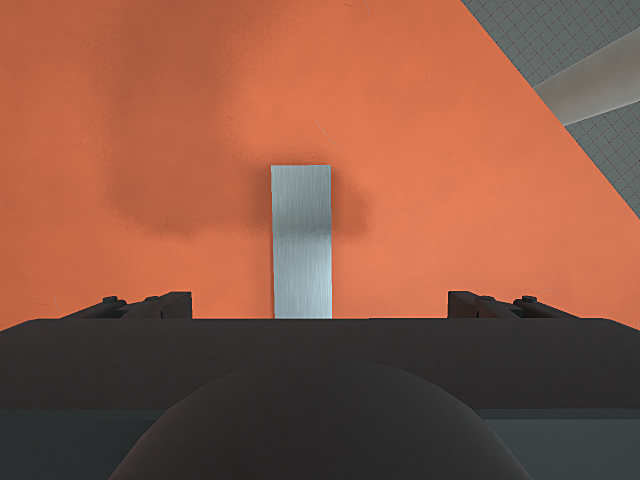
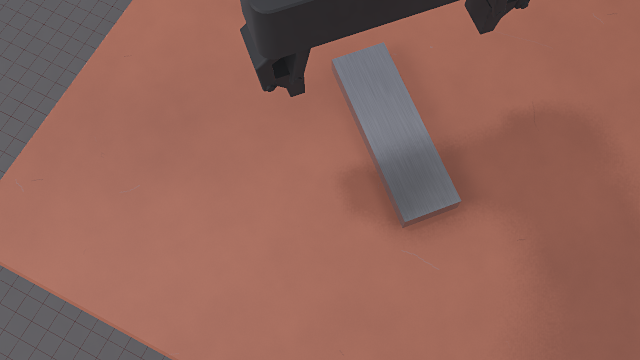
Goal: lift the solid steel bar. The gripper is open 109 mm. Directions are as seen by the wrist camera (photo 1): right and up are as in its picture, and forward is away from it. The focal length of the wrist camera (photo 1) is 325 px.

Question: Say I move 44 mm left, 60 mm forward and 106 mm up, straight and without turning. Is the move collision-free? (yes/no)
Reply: yes
